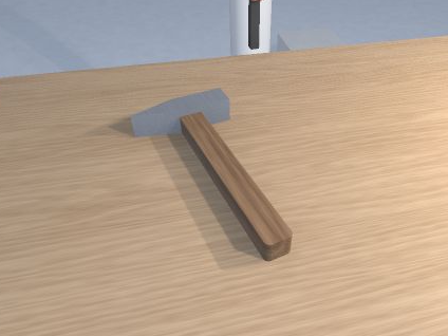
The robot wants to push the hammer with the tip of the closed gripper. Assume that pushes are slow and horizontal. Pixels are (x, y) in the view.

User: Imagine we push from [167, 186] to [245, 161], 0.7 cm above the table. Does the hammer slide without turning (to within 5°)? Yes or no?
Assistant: No
